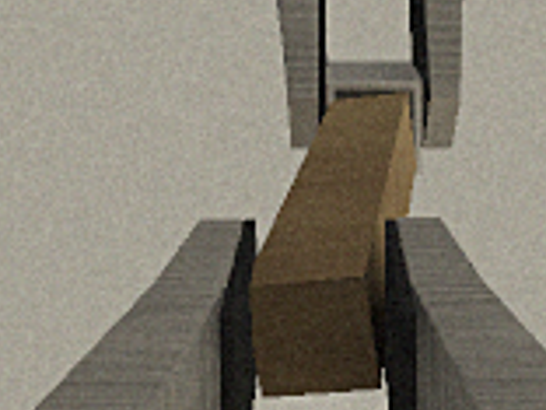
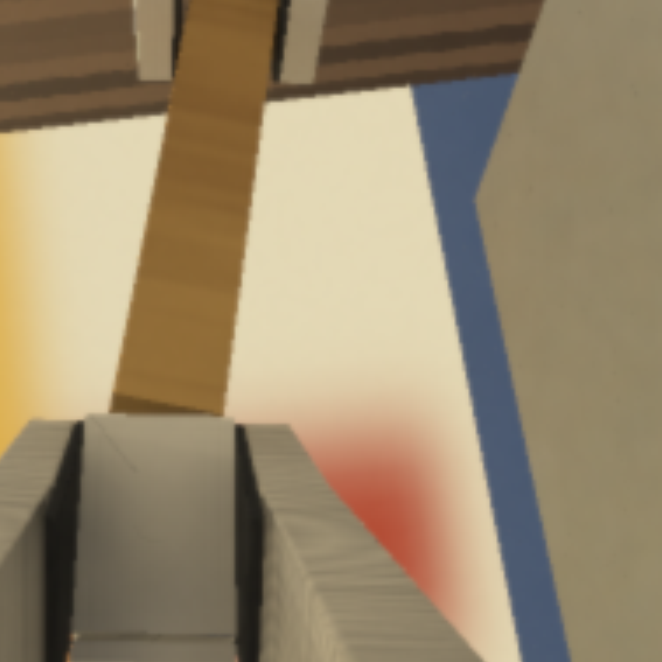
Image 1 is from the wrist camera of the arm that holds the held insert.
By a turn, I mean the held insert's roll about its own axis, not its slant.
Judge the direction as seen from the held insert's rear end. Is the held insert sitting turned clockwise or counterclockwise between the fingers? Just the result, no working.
Counterclockwise
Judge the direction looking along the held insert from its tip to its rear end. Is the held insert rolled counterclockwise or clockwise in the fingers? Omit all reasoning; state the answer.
Clockwise
